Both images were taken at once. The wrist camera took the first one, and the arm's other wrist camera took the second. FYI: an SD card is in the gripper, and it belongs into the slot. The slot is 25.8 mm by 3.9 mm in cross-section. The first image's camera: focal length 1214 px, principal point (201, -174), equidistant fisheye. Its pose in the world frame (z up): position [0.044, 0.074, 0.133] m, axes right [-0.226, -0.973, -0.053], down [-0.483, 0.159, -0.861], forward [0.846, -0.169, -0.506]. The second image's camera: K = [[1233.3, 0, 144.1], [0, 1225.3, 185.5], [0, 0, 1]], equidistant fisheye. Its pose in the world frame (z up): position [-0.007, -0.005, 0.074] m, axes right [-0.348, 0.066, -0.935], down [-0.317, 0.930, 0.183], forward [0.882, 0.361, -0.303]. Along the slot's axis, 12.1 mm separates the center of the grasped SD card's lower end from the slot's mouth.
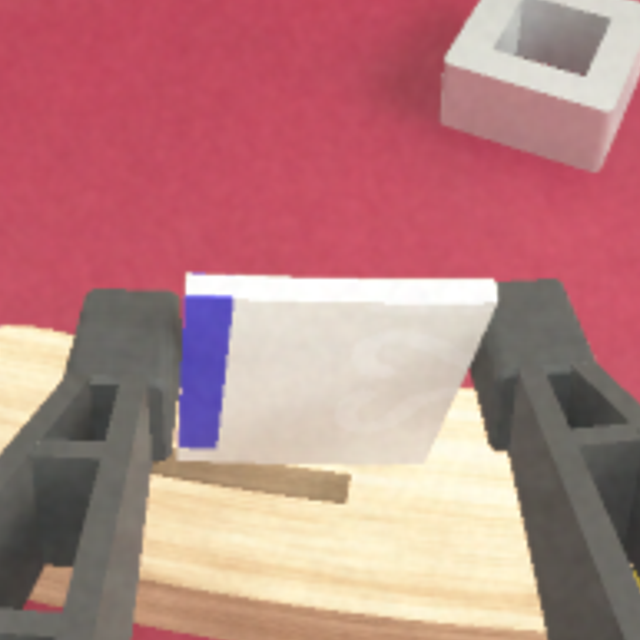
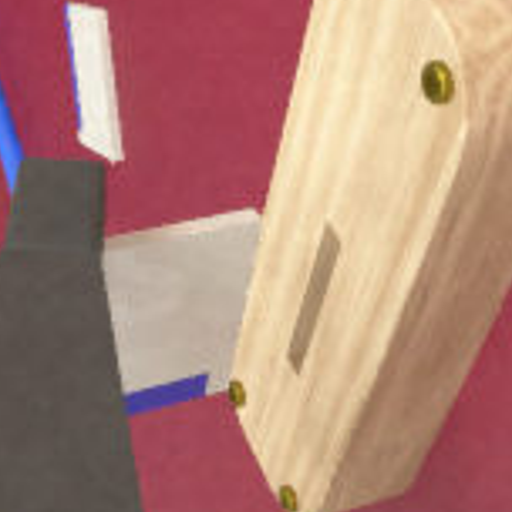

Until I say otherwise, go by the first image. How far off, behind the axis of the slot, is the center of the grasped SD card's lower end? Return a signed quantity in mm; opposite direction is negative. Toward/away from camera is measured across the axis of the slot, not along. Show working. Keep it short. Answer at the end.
The first image: leading end at (301, 455), slot at (229, 472)
The second image: leading end at (241, 303), slot at (312, 303)
Let g be the gap along the axis, d the offset away from the first image's camera, and s the offset to the right in the first image
s ≈ 7.3 mm
In the first image it looks 1.0 mm out along the axis: 0.49 g + 0.87 d - 0.05 s = 1.0
In the second image it looks 7.5 mm out along the axis: 0.91 g + 0.3 d - 0.28 s = 7.5
Solving: g = 12.2 mm, d = -5.3 mm
Answer: -5.3
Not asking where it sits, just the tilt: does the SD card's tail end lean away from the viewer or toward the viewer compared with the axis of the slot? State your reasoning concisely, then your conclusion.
If it were straight, the SD card would be seen about 30° from end-on
It's seen about 25° from end-on
Its tail end leans 30 - 25 = 5° toward the viewer, so its leading end points away from the viewer
Answer: toward
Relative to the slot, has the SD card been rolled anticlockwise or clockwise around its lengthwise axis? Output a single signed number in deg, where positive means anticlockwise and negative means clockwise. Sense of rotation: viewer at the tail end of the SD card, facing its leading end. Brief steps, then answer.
Across its leading end, its midline runs from (177, 451) to (423, 456)
Matched to the slot, that would run from (180, 431) to (422, 476)
So it's rolled about 11° anticlockwise
Answer: 11
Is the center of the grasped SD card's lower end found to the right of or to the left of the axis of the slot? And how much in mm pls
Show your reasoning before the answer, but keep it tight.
Leading end at (301, 455), slot at (229, 472)
Gap along the axis ≈ 12.1 mm
Pushed straight in, it lands at (300, 510)
Its miss has a component of 69.6 px to the right
Scale that way ≈ 9.49 px/mm
Offset = 69.6 / 9.49 = 7.3 mm
Answer: right, 7.3 mm
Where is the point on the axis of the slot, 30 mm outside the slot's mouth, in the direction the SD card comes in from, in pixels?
(217, 312)
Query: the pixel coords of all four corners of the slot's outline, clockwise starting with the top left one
(118, 437), (351, 473), (346, 504), (108, 466)
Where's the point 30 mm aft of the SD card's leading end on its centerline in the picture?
(340, 302)
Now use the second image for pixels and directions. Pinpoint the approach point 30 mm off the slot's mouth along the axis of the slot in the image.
(71, 360)
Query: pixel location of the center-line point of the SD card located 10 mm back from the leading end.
(160, 322)
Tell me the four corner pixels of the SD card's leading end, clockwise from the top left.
(254, 207), (264, 219), (229, 389), (220, 377)
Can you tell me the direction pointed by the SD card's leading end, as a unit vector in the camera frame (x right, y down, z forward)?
[0.89, -0.16, 0.43]
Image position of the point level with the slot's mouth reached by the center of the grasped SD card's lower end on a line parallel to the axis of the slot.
(338, 279)
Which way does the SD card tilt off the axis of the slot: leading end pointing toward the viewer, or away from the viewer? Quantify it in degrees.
away, 8°
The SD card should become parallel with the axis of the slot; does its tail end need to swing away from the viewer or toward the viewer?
away
